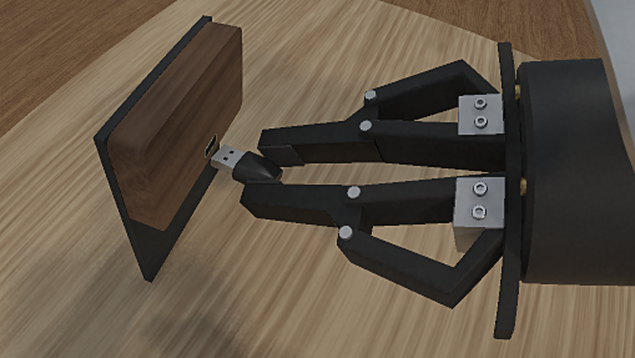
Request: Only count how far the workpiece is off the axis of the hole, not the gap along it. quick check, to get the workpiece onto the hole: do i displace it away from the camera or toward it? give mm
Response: away from the camera, 18.2 mm
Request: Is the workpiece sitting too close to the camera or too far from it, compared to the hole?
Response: Too close
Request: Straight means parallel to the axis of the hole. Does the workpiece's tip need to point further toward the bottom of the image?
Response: Yes
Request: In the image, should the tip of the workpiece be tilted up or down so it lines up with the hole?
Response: down
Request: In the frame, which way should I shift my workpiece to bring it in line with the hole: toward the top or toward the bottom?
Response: top
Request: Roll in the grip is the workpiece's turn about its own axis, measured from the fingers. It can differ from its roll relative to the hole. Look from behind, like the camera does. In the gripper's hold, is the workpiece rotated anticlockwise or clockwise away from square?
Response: It's rotated clockwise by 22 degrees.
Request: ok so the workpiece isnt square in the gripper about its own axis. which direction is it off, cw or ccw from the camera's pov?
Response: cw
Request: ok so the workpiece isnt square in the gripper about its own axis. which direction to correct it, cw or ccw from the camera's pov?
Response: ccw
